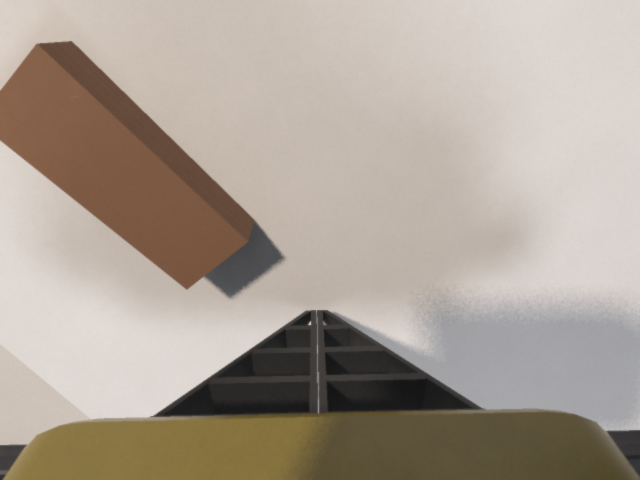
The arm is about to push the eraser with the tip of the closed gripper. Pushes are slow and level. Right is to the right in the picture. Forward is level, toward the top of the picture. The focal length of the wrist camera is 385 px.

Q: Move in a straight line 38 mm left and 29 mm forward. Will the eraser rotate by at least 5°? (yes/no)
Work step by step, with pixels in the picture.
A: The push goes from [316, 315] to [185, 238].
In the picture, it goes mostly left.
The center of mass is at [134, 177]. Projected to the push's height, it's at [138, 174].
The push's line passes below the center of mass.
Pushing left, below the center of mass, turns it clockwise.
Answer: yes

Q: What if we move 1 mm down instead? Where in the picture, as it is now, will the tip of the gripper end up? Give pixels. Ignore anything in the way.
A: [316, 313]

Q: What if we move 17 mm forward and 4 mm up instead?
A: [316, 280]
